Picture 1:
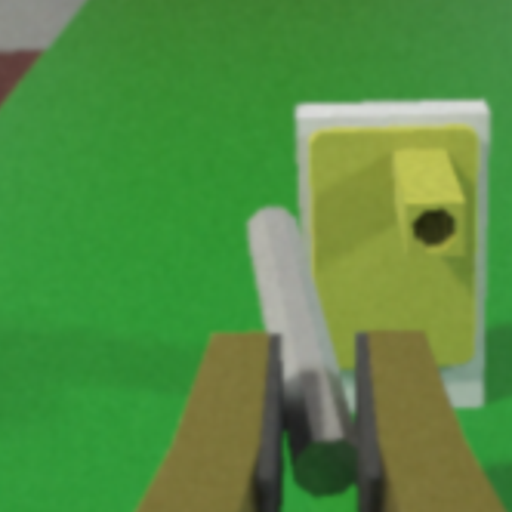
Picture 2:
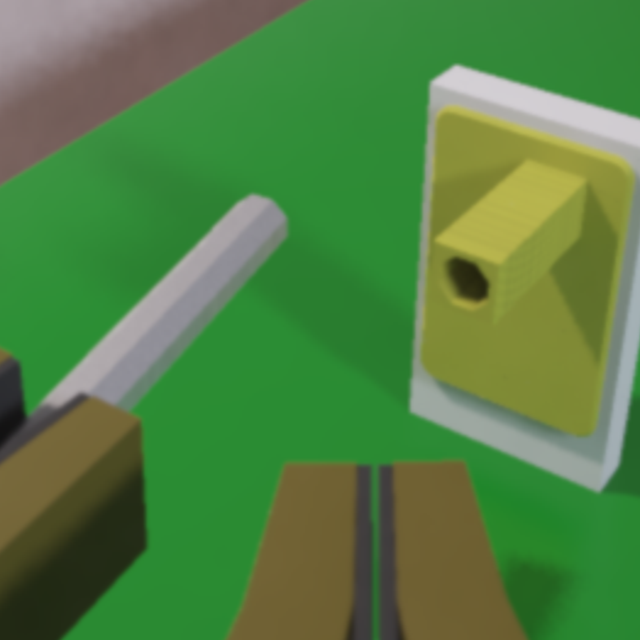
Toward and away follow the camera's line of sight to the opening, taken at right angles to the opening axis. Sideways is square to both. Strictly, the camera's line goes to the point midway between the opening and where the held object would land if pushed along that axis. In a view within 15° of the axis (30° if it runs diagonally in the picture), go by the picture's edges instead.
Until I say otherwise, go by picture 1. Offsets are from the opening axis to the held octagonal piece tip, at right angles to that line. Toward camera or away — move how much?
7.4 mm away from the camera.
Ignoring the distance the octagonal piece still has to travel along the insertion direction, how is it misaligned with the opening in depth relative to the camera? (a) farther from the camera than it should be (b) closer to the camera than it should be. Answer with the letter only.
b
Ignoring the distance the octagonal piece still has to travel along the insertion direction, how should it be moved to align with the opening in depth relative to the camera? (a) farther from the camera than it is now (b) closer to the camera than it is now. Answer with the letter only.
a
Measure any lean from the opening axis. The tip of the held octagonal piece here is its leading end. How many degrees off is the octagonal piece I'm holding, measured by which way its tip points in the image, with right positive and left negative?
-8°
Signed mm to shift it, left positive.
-30.2 mm
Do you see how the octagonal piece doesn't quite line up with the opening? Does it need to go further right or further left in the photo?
It needs to go further right.
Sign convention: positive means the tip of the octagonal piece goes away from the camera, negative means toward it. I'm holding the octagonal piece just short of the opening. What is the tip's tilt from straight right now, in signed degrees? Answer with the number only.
-4
